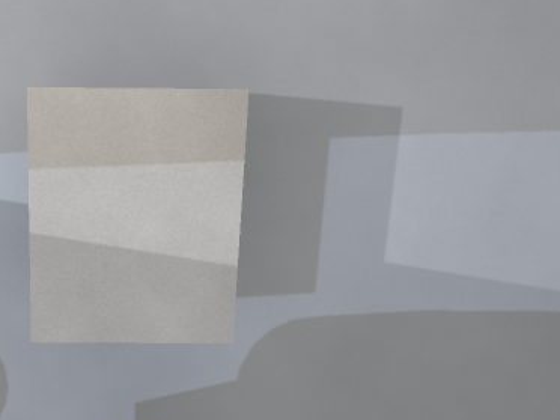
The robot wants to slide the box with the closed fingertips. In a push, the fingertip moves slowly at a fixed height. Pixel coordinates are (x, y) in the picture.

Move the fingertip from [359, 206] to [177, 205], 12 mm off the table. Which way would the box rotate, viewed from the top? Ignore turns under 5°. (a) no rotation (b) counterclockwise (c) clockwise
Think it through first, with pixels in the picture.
In the picture, it goes mostly left.
The center of mass is at [130, 208].
The push's line passes through the center of mass.
Pushing left, through the center of mass, slides it with almost no turn.
Answer: a
